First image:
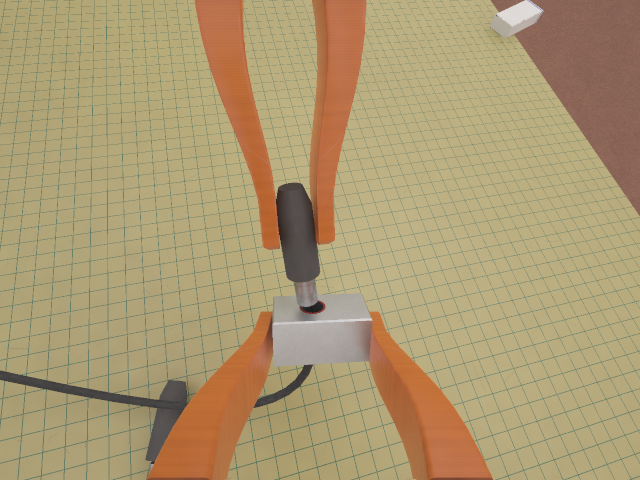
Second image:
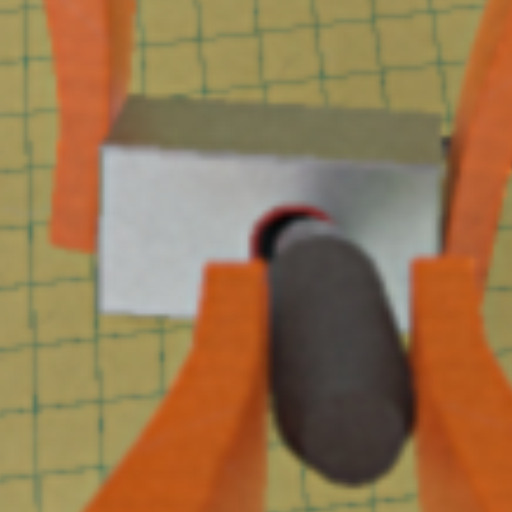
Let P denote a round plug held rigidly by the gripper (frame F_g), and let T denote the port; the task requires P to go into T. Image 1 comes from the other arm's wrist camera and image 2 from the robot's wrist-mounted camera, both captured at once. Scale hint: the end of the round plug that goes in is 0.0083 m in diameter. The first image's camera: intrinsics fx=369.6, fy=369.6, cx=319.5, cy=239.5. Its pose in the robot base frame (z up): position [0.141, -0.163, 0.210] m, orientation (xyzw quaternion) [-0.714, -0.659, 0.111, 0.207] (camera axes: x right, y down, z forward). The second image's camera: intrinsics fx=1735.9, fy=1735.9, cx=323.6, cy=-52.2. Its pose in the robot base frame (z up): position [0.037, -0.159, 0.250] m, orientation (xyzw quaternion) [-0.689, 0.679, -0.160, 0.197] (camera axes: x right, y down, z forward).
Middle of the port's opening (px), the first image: (312, 306)
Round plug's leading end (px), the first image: (307, 302)
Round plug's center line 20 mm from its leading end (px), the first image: (301, 259)
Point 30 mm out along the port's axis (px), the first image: (313, 236)
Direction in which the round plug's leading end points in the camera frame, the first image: [0.10, 0.88, 0.46]
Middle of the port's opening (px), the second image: (295, 248)
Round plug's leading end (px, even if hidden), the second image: (311, 252)
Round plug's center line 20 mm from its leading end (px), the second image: (326, 317)
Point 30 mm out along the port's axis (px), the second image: (272, 370)
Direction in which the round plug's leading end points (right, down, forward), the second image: [-0.08, -0.14, 0.99]
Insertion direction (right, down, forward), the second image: [0.05, -0.21, 0.98]
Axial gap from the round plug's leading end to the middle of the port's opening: 2.2 mm
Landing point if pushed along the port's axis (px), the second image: (312, 245)
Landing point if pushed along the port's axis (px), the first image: (307, 307)

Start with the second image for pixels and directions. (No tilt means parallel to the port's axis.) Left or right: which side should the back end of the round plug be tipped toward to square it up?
Left

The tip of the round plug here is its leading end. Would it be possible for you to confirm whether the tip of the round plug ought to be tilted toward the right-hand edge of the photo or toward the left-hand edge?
It ought to be tilted toward the right-hand edge.

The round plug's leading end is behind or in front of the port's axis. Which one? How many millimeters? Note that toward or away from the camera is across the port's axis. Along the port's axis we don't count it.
In front, 0.7 mm

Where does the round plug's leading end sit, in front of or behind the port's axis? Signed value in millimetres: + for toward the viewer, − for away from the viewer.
0.7

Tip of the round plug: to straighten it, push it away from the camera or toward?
Toward

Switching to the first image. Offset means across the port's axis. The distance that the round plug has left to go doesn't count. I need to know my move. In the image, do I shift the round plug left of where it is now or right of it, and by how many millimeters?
Right of it, 1.9 mm

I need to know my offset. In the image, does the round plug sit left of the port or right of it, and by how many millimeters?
Left of it, 1.9 mm
